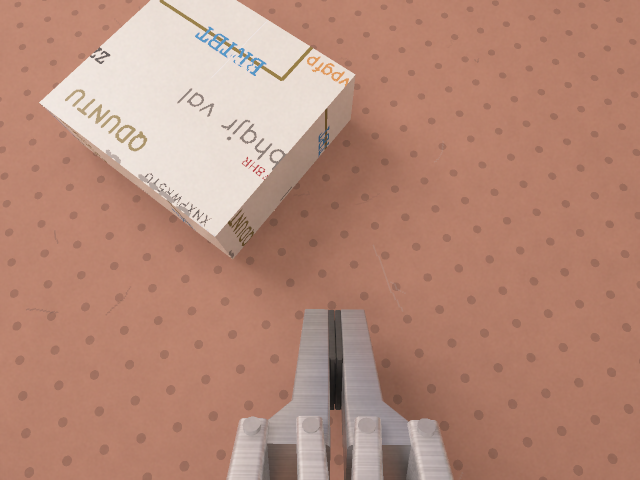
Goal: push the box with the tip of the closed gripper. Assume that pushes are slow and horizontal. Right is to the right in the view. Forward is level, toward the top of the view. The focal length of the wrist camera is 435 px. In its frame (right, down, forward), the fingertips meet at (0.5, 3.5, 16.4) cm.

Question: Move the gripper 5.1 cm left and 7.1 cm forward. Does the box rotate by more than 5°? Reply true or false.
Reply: true

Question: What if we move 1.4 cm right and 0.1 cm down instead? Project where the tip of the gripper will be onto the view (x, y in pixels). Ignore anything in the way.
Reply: (370, 334)

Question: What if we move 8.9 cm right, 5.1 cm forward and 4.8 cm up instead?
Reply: (630, 147)
